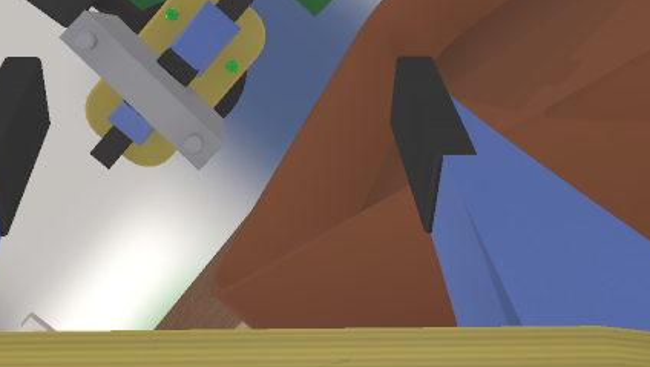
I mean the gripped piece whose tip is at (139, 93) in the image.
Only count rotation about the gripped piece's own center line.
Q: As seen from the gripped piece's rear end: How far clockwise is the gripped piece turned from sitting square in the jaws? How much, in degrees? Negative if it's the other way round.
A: -4
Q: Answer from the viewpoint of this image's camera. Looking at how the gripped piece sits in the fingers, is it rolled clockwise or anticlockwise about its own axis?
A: Clockwise
